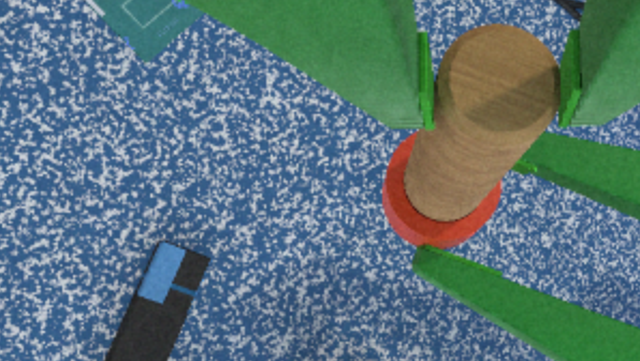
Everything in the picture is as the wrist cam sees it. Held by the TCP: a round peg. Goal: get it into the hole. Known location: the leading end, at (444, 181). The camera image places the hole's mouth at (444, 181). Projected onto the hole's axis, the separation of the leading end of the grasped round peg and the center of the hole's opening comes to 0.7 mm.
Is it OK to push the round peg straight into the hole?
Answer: Yes. It's lined up and straight, so push it straight in.
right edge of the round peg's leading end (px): (477, 182)
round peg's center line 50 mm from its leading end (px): (467, 141)
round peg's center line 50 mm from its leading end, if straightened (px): (468, 141)
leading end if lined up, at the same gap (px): (444, 181)
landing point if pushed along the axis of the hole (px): (444, 181)
